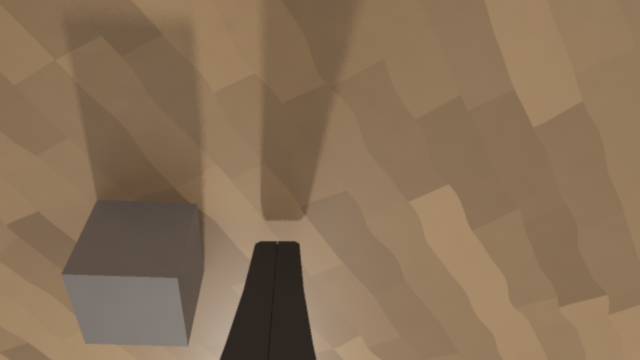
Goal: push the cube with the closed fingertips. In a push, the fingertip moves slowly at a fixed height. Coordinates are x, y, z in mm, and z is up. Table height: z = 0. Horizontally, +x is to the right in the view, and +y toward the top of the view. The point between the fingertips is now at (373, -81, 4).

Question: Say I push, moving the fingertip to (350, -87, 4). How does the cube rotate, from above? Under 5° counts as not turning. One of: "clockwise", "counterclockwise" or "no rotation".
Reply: clockwise
